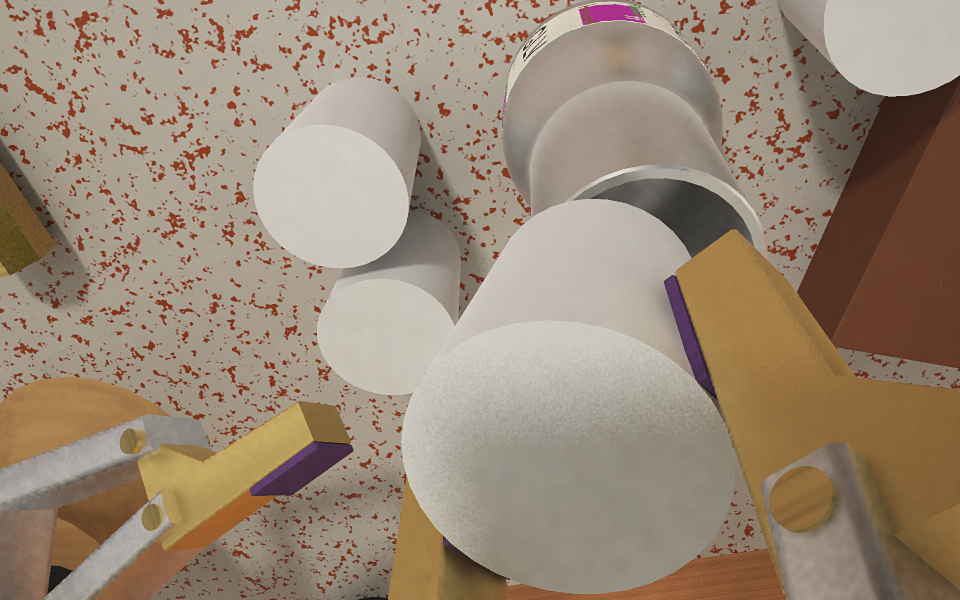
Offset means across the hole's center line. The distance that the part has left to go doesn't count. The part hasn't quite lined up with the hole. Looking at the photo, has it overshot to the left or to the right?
It has overshot to the left.
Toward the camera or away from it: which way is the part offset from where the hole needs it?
Toward
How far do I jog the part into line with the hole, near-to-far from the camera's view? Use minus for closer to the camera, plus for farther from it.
+2.8 mm
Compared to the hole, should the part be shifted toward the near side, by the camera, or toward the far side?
Toward the far side, 2.8 mm.
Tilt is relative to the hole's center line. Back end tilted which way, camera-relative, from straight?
Toward the camera.
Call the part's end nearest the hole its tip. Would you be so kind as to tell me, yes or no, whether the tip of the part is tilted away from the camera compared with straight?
Yes
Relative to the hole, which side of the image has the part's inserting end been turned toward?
Right
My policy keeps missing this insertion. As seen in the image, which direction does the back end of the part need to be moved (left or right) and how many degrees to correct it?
Right, 8 degrees
